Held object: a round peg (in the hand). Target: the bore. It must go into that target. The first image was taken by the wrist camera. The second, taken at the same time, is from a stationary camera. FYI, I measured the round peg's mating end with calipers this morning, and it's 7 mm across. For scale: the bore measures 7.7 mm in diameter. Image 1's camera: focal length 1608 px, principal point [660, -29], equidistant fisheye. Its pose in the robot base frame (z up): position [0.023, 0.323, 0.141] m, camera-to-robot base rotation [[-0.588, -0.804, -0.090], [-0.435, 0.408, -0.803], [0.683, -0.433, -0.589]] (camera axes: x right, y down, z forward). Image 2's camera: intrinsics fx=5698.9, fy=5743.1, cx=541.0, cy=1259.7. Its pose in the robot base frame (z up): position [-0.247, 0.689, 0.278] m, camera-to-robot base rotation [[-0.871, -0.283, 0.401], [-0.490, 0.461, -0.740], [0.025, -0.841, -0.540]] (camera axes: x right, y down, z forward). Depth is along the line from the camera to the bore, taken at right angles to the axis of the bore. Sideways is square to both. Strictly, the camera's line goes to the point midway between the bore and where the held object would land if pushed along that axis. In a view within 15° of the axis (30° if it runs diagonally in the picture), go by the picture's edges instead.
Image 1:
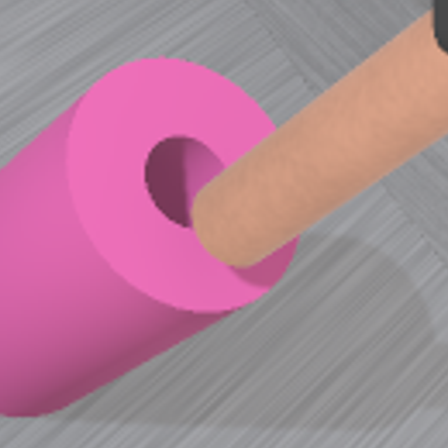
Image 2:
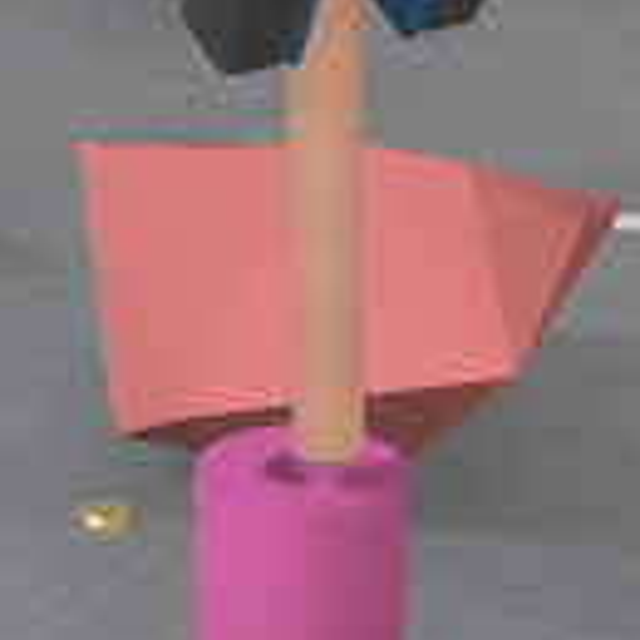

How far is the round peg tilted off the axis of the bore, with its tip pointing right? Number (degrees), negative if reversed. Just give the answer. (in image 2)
1
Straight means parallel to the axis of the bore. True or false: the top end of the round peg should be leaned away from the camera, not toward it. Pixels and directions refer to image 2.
False
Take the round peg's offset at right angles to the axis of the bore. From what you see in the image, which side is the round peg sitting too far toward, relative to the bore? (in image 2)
The right
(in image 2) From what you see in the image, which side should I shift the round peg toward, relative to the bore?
The left
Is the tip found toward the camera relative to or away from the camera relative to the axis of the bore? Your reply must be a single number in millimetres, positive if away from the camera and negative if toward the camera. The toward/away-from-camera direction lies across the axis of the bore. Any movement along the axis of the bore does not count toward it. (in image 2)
-3.9
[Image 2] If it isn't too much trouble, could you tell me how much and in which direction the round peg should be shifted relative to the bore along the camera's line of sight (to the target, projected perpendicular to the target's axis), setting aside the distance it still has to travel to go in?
3.9 mm away from the camera
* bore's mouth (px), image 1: [188, 181]
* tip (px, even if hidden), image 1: [228, 225]
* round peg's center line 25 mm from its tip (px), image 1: [418, 87]
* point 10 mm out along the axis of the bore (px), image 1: [253, 135]
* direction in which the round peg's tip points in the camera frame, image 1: [-0.67, 0.46, 0.58]
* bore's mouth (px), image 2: [300, 468]
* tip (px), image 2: [328, 453]
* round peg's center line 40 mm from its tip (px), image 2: [323, 55]
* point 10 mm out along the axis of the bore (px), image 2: [300, 374]
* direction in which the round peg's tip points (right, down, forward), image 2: [-0.01, 0.86, 0.52]
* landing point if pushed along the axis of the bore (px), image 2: [328, 486]
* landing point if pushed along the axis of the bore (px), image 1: [207, 240]
